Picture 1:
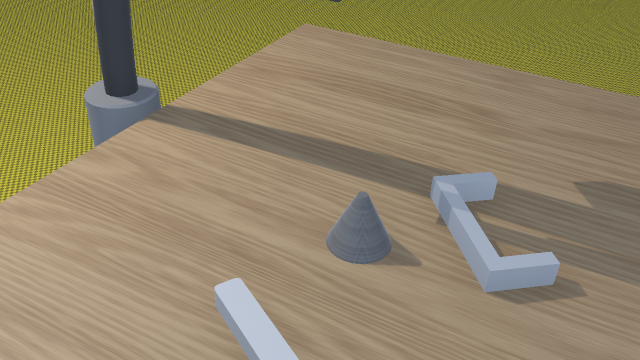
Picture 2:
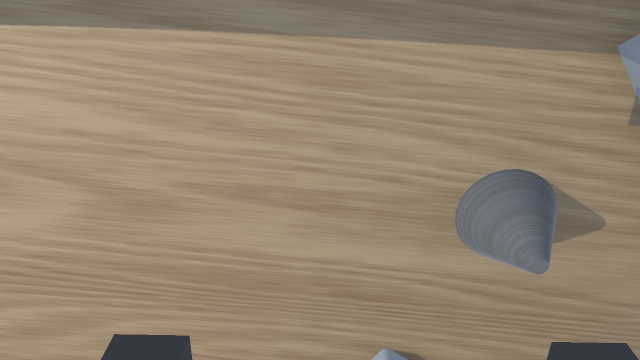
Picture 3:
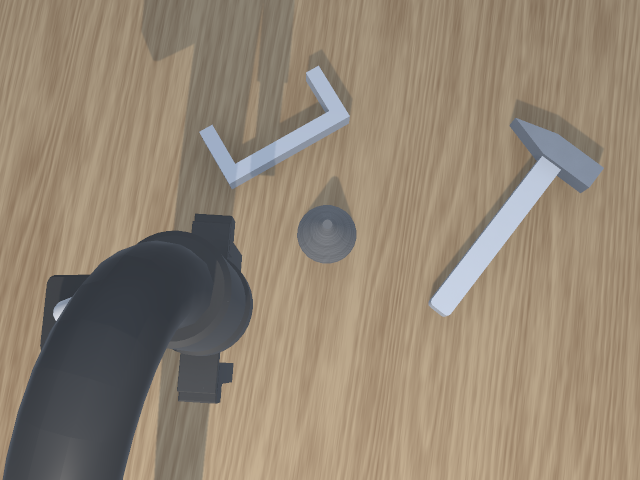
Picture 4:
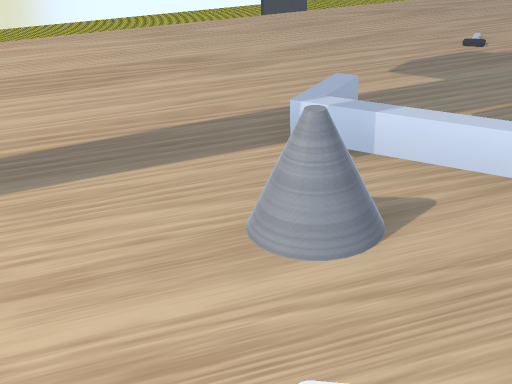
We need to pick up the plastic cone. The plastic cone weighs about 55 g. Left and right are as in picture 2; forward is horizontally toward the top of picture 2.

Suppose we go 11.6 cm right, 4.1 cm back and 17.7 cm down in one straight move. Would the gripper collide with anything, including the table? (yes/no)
no
